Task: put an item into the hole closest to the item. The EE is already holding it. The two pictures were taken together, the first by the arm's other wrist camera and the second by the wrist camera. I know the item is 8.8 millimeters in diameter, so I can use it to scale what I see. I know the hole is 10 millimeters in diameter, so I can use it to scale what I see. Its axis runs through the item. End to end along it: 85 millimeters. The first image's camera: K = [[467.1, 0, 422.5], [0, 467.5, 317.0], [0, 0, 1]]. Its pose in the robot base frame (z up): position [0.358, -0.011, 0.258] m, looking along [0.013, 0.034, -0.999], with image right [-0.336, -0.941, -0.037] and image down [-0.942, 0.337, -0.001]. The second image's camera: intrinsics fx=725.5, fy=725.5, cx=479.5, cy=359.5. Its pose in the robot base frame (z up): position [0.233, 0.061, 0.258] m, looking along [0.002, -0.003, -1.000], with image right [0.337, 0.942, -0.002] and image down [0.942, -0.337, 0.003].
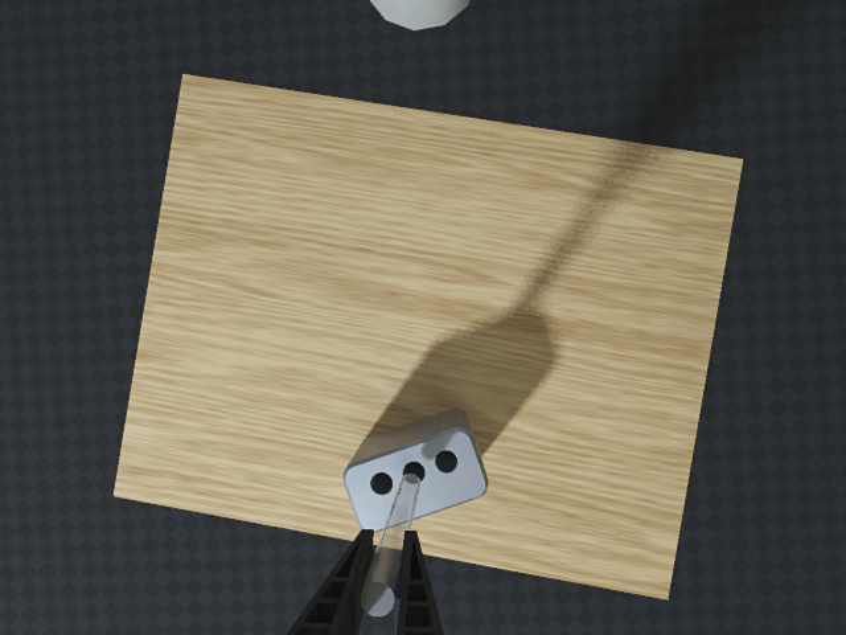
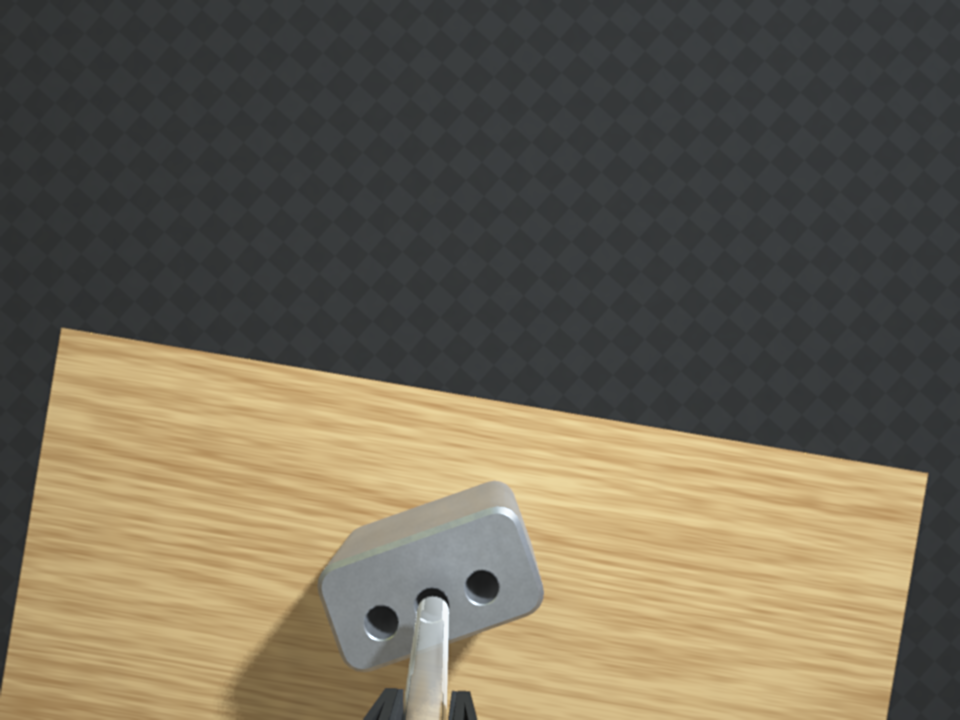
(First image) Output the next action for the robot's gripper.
Swing the item's rear end 2° right, pivoting on its tip. Shift the item 0.7 mm right and 1.5 mm closer to the camera. Then push it straight in.
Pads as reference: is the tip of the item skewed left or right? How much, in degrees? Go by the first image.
Right, 3°
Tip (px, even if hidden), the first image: [410, 482]
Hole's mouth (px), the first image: [414, 472]
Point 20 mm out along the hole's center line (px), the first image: [411, 488]
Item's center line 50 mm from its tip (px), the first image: [395, 536]
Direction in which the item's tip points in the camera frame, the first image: [0.07, 0.00, 1.00]
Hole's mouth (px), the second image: [431, 605]
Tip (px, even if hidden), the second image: [432, 611]
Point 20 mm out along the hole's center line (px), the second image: [426, 630]
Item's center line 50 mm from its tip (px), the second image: [425, 695]
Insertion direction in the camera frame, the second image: [0.00, 0.00, 1.00]
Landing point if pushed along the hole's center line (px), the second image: [435, 600]
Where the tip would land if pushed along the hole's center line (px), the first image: [412, 475]
